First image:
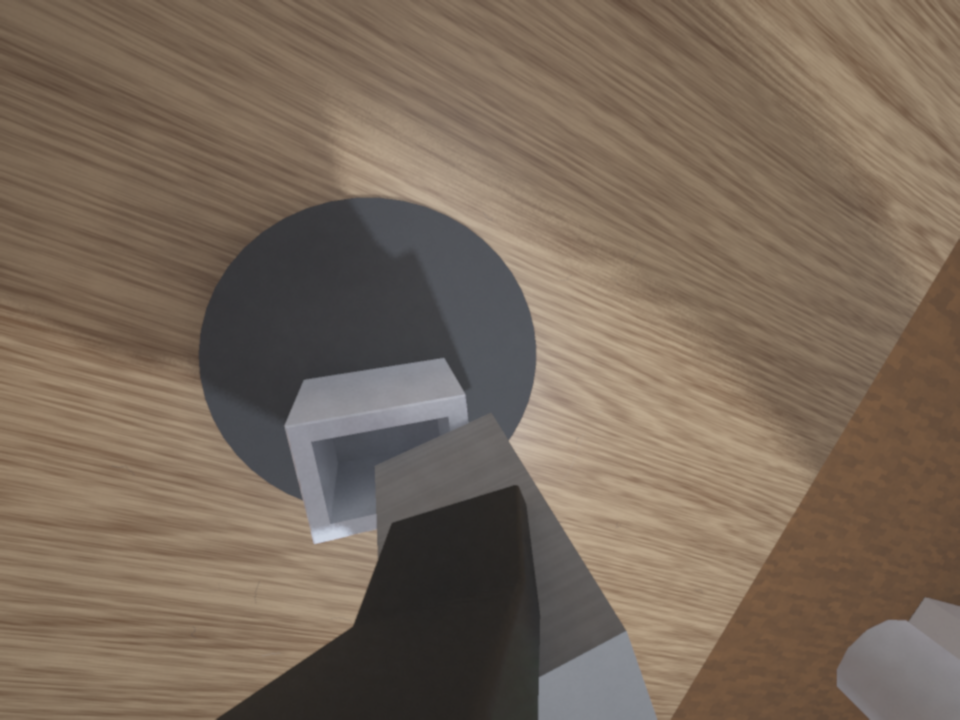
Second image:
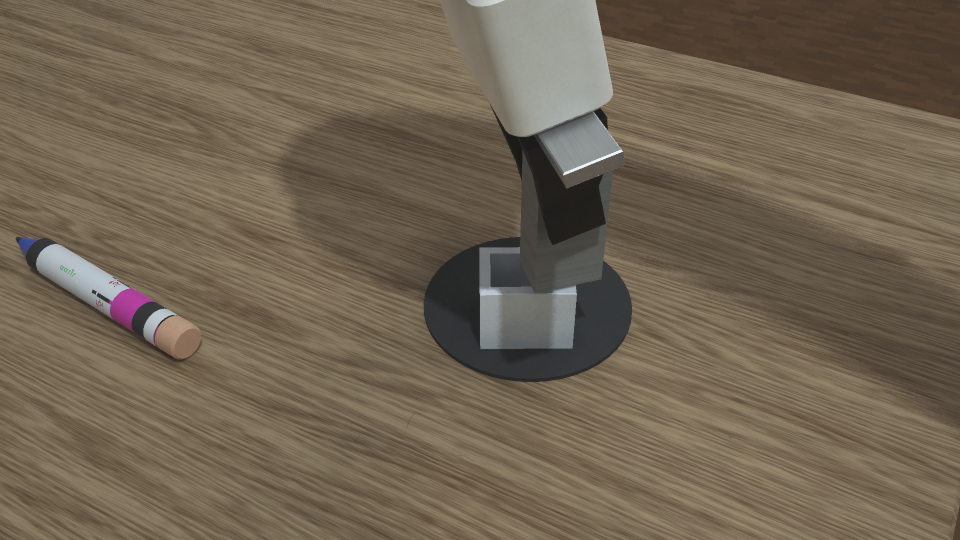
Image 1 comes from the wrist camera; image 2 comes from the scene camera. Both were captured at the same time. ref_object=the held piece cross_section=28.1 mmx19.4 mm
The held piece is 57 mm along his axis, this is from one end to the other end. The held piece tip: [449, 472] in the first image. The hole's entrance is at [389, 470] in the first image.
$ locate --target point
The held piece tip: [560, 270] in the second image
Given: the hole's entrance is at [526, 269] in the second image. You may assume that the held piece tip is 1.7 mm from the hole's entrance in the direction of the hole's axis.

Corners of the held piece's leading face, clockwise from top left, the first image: [374, 465], [491, 412], [517, 478], [410, 529]
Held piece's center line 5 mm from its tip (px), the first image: [453, 484]
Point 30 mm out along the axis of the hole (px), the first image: [397, 562]
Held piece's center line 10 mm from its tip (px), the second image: [561, 251]
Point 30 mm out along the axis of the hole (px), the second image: [528, 210]
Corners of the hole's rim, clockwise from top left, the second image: [490, 253], [561, 252], [564, 286], [490, 287]
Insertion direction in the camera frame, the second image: [0.01, 0.76, 0.65]
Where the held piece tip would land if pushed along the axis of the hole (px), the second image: [559, 273]
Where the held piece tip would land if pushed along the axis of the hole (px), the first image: [448, 468]

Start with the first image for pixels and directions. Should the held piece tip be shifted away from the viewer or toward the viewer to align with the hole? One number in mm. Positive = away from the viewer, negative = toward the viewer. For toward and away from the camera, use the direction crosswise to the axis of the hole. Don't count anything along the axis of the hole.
-3

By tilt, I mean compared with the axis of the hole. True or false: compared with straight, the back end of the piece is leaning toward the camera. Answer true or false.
false

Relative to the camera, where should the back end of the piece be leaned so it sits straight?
Toward the camera

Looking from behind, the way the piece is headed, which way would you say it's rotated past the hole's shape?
Counterclockwise.

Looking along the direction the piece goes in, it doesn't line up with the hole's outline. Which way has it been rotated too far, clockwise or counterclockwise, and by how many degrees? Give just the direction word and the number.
counterclockwise 16
